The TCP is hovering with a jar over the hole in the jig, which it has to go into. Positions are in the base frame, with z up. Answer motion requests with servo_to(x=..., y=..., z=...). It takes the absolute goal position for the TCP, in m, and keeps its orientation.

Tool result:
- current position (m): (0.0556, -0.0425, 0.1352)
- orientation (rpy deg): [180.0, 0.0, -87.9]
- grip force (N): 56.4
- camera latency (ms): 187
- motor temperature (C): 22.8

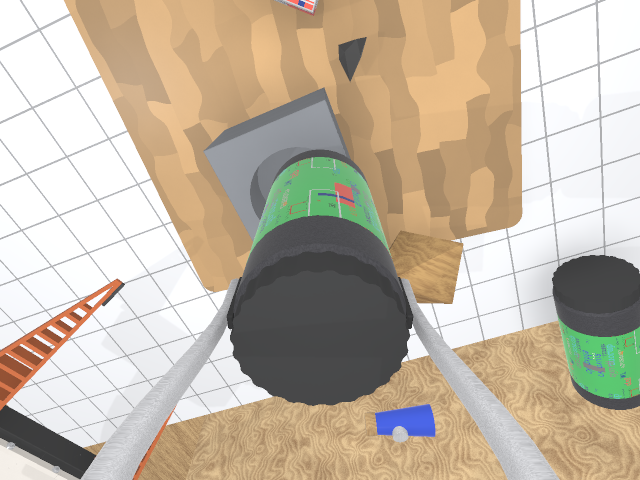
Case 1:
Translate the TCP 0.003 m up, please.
servo_to(x=0.0556, y=-0.0425, z=0.1382)
